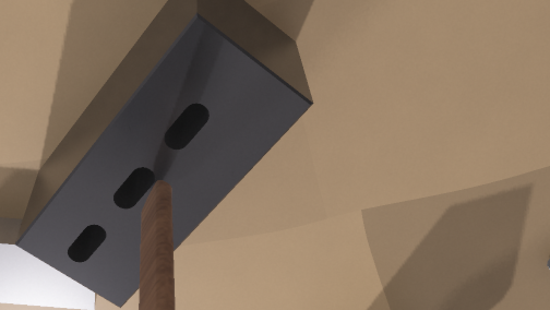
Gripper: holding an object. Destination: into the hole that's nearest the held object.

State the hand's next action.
Swing the object's back end 2° to the left, pivoting on its leading end. Twist it 11° clockwise, as seen from its back end. Move the object 4.9 mm to the left and 1.3 mm further from the camera. Then slide it straight in.
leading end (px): [156, 191]
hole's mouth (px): [134, 188]
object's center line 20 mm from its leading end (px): [156, 244]
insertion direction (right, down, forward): [0.04, -0.58, 0.81]
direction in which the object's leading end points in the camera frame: [0.00, -0.60, 0.80]
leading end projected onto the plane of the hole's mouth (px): [156, 185]
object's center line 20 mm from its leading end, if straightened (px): [152, 242]
